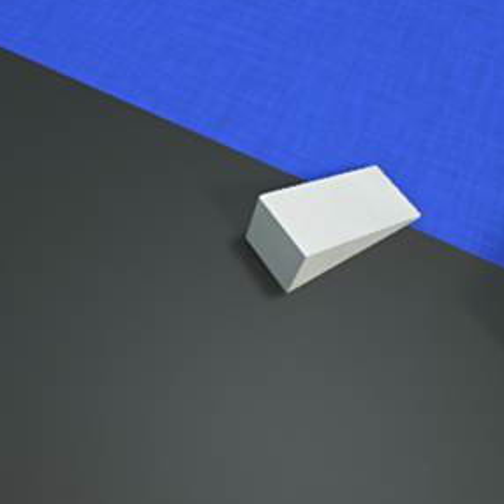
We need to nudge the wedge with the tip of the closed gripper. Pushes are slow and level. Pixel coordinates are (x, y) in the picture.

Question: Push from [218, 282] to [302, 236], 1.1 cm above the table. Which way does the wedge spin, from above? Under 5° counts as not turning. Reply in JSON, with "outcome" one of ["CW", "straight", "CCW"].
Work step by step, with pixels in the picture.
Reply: In the picture, it goes mostly right.
The center of mass is at [321, 224].
The push's line passes through the center of mass.
Pushing right, through the center of mass, slides it with almost no turn.
Answer: {"outcome": "straight"}
